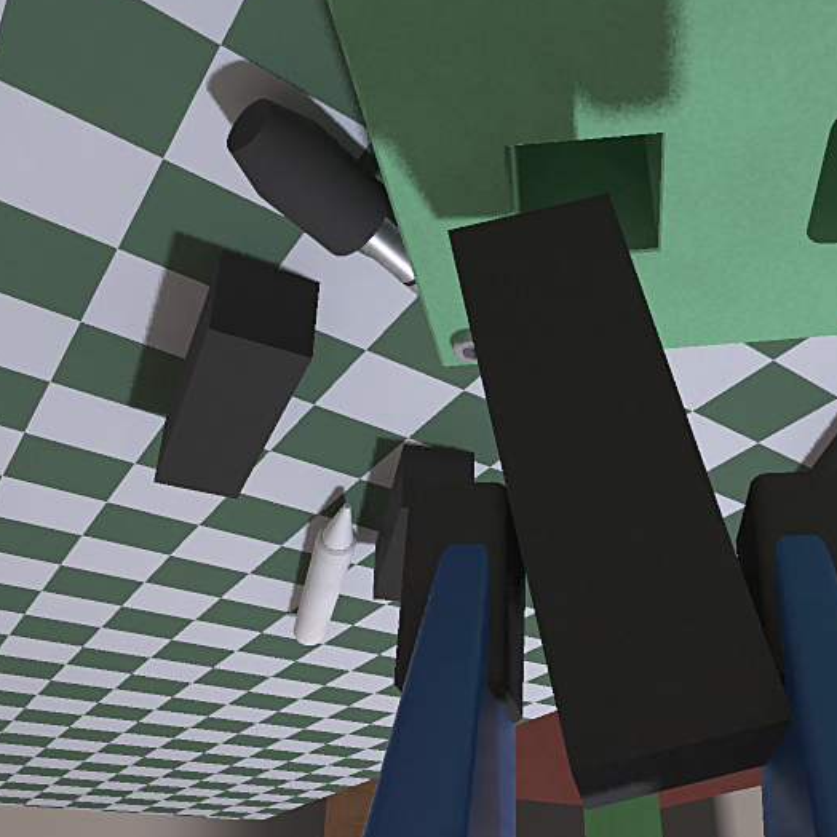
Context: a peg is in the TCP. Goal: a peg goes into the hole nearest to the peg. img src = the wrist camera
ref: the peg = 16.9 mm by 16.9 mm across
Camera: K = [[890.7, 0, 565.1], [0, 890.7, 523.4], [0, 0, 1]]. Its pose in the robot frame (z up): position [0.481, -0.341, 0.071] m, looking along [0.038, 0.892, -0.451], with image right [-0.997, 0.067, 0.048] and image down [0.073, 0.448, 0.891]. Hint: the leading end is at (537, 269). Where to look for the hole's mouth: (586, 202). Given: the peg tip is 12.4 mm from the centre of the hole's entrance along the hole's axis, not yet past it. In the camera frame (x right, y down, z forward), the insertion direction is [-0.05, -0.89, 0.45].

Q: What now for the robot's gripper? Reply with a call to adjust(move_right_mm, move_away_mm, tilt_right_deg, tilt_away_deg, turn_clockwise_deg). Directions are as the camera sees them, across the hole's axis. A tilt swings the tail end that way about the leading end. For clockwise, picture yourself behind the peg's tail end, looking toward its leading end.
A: adjust(6.1, 2.6, -10, 0, 1)
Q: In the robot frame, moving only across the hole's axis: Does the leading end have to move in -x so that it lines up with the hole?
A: yes
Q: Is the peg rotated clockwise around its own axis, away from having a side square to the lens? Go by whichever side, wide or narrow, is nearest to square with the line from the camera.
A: yes
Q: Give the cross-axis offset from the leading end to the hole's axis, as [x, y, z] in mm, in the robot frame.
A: [-6.1, 2.8, 0.0]
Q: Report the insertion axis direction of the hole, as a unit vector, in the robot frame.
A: [0.00, 0.00, -1.00]
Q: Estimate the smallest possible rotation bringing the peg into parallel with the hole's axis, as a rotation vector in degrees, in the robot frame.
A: [0, 10, 0]
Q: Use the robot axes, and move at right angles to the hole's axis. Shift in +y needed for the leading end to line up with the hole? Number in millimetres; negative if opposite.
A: +3
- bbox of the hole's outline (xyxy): [504, 134, 662, 261]
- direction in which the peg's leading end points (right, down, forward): [-0.22, -0.86, 0.45]
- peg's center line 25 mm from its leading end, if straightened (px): (545, 464)
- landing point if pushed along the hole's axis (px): (533, 188)
